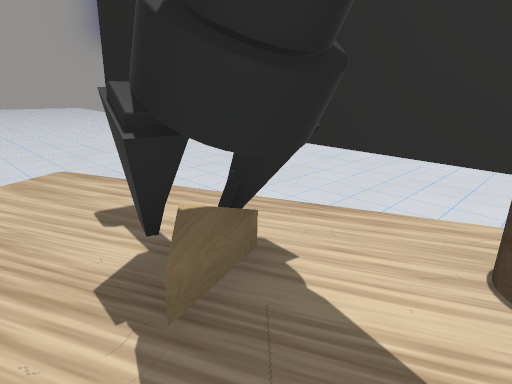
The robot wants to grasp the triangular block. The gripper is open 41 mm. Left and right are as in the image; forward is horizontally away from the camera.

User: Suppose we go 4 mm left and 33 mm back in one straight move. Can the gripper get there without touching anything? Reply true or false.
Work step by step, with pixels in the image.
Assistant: Path of the gripper's tip: (190, 219) to (169, 245)
Height above the table: 15 mm to 15 mm
After 3 mm, a finger hits the triangular block at (233, 208).
Answer: false
